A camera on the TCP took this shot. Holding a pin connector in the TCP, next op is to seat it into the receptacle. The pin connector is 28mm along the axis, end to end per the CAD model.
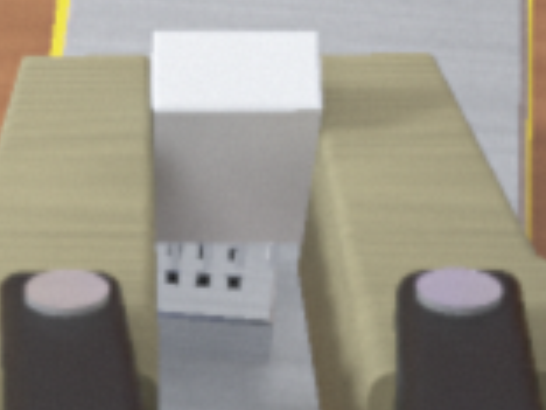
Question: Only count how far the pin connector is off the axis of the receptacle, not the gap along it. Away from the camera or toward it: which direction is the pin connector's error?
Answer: Toward the camera.

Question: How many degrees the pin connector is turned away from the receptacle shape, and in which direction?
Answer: 6° counterclockwise

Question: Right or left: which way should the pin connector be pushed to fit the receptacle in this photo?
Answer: It should be pushed to the left.
